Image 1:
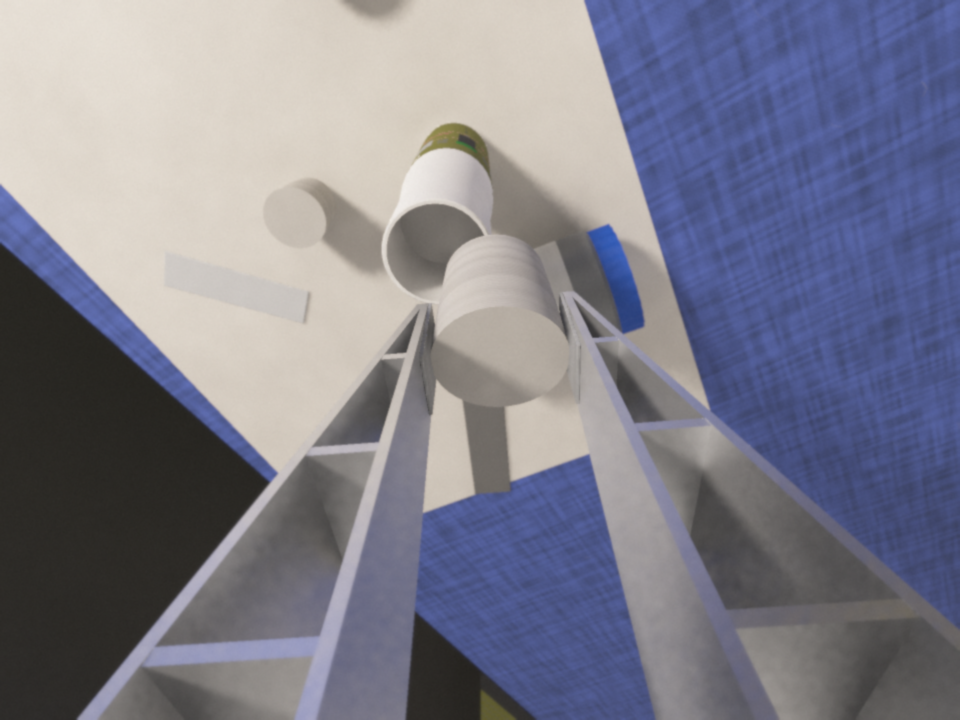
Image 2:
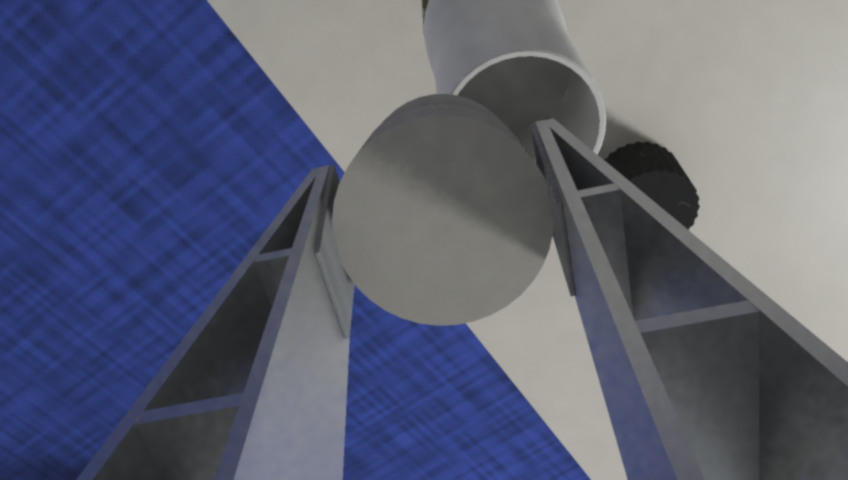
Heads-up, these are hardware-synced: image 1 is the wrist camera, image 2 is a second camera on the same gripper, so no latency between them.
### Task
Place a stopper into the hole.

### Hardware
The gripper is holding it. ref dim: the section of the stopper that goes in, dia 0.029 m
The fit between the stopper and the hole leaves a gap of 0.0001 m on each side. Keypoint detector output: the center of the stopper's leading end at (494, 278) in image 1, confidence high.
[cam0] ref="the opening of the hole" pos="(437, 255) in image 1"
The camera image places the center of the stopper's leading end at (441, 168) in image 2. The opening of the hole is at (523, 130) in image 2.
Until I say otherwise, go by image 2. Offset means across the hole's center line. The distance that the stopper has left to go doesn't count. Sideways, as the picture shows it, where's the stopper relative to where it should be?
Too far left
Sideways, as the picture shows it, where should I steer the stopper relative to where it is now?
Further right
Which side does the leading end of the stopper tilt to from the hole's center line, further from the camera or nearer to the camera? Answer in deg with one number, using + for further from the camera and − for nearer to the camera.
+12
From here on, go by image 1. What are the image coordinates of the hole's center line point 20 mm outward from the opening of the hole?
(432, 282)
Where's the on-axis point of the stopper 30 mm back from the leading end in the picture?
(499, 356)
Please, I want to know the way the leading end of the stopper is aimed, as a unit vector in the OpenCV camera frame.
[-0.02, -0.69, 0.72]
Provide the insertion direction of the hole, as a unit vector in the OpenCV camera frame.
[-0.02, -0.53, 0.85]
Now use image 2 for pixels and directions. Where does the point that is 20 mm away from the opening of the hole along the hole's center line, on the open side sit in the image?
(537, 178)
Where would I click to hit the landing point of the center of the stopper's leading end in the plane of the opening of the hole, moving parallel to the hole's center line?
(439, 135)
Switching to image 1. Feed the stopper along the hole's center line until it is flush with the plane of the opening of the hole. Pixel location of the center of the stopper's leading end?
(493, 259)
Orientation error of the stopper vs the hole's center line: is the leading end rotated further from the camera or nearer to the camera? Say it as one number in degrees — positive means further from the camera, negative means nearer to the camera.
-12
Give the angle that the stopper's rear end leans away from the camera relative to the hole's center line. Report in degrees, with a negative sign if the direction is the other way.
+12
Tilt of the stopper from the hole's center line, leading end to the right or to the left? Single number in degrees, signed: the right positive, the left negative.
-1
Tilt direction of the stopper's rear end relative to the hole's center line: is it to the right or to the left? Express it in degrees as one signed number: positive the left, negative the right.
-1
